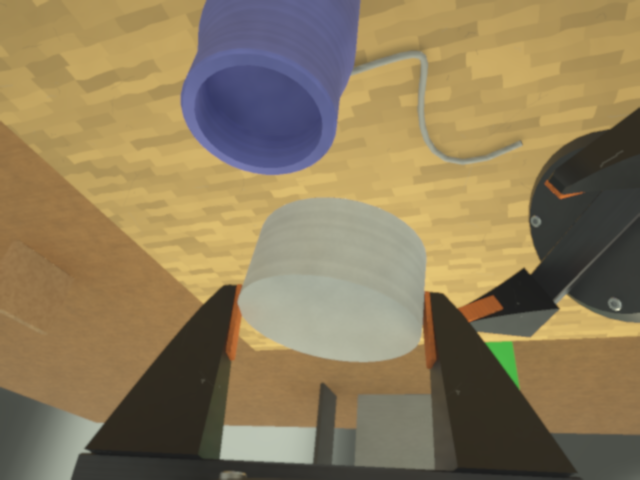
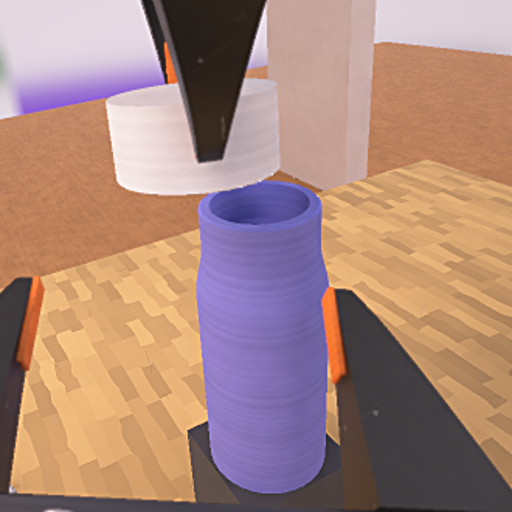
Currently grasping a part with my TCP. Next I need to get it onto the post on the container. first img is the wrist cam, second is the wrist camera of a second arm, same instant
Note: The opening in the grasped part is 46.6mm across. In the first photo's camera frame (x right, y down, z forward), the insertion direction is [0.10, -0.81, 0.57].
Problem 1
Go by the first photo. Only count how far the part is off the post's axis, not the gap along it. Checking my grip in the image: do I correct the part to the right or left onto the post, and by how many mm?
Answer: Left, 30.4 mm
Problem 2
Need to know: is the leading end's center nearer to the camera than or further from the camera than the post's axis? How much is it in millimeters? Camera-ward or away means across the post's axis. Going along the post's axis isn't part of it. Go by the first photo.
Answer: 21.4 mm further
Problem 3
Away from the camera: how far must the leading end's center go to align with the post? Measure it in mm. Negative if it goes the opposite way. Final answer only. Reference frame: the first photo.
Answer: -21.4
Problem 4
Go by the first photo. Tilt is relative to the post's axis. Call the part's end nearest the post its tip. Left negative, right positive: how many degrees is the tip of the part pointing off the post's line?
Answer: 5°
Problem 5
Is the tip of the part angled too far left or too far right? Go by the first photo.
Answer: Too far right
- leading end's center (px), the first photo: x=341, y=252
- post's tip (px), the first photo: x=258, y=122
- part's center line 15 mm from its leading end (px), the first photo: x=333, y=295
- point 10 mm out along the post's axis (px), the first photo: x=252, y=146
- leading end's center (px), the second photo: x=197, y=170
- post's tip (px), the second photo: x=258, y=202
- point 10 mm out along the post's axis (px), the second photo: x=257, y=177
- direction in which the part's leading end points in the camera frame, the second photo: [0.11, 0.93, 0.34]
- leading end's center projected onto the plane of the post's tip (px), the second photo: x=203, y=244
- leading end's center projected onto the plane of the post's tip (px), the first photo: x=346, y=187
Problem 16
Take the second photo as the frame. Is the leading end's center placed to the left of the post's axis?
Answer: yes
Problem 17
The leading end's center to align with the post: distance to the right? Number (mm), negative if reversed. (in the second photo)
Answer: 19.9
